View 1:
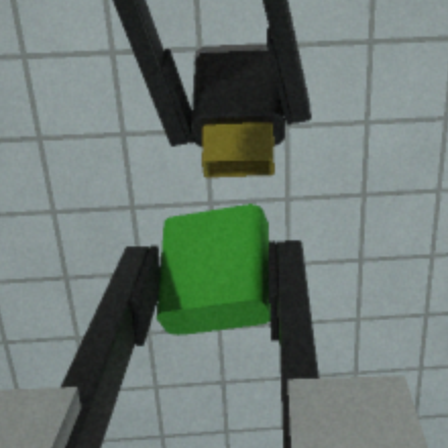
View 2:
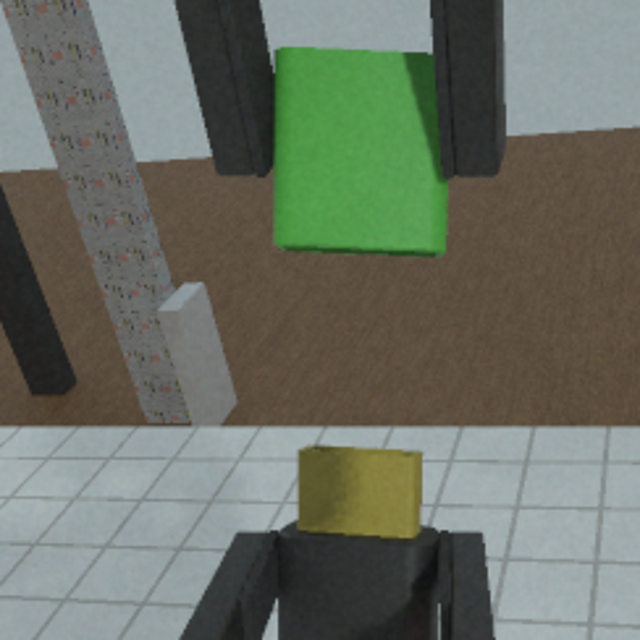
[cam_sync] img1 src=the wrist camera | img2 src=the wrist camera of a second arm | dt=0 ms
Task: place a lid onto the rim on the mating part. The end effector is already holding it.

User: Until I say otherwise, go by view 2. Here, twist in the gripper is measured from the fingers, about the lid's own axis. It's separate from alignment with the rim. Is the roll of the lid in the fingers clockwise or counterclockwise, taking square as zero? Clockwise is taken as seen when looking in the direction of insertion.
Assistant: Counterclockwise
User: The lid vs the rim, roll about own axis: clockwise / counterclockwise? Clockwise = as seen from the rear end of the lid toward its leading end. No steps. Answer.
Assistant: Counterclockwise
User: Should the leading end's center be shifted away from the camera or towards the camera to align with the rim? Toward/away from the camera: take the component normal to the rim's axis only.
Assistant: Away
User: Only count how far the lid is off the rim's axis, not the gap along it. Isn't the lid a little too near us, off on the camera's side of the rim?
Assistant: Yes
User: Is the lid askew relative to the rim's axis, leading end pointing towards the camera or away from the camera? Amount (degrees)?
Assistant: 0 deg
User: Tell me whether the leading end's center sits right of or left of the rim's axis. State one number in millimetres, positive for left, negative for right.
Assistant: +0.3
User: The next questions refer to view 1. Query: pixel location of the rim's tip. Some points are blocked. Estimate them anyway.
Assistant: [238, 168]
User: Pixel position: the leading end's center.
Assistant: [216, 223]
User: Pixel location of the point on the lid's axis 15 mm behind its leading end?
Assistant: [215, 280]
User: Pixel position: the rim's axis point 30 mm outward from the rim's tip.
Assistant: [238, 263]
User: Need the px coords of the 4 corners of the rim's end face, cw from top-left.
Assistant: [201, 160], [274, 158], [274, 175], [203, 178]
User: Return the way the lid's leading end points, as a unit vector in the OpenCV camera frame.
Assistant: [-0.02, -0.81, 0.58]
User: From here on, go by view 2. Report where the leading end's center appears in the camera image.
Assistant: [361, 251]
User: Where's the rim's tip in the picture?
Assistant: [361, 450]
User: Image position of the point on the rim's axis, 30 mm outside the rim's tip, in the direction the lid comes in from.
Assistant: [363, 255]
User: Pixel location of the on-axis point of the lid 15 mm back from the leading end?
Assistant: [363, 134]
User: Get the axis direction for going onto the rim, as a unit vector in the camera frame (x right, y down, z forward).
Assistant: [-0.03, 0.98, 0.20]
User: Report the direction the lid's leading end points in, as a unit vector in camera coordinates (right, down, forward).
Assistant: [-0.04, 0.98, 0.20]
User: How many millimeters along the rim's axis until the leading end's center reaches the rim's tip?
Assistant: 29.4 mm
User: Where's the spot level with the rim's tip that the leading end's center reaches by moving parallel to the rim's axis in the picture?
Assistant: [358, 466]
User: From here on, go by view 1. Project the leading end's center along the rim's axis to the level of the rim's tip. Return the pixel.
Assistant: [218, 127]
